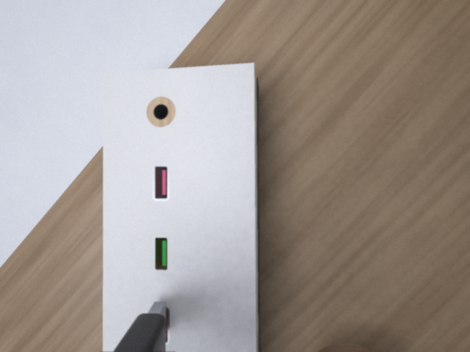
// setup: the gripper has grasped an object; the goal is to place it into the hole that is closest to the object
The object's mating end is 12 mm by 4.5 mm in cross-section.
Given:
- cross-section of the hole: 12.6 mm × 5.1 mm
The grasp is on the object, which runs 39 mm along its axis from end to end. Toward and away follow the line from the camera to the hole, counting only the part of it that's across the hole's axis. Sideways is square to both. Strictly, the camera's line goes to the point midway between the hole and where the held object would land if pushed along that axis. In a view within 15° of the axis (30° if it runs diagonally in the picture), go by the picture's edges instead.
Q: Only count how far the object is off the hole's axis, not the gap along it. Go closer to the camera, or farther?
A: Farther.

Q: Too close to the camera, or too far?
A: Too close.

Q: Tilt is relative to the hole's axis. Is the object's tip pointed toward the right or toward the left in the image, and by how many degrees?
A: Toward the left, 7°

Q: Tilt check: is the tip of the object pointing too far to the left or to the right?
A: left

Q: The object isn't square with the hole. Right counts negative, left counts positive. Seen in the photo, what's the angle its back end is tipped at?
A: -7°
